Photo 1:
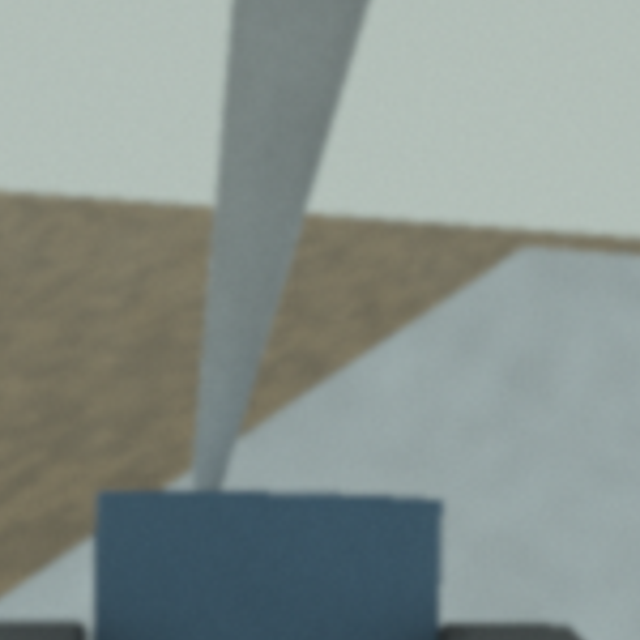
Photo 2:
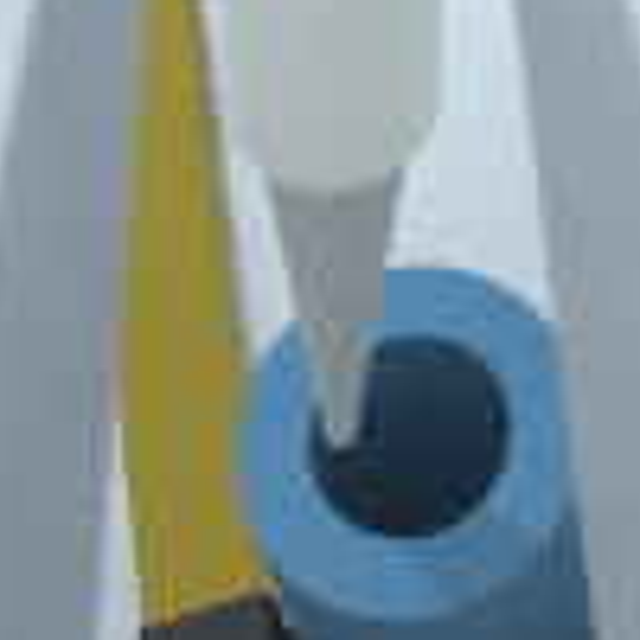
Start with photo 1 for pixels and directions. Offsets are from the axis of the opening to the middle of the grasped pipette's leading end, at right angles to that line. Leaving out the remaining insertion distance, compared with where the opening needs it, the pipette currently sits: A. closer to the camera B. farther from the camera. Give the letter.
B
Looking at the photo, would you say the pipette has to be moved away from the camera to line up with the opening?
No
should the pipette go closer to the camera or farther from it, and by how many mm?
closer to the camera, 1 mm
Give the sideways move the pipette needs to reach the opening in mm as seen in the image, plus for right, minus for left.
+4 mm
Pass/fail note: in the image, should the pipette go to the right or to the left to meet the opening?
To the right
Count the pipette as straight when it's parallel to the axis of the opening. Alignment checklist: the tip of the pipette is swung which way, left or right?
left
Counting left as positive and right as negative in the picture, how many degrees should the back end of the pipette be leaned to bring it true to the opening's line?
10°
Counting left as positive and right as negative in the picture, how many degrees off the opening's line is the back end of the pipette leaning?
-10°
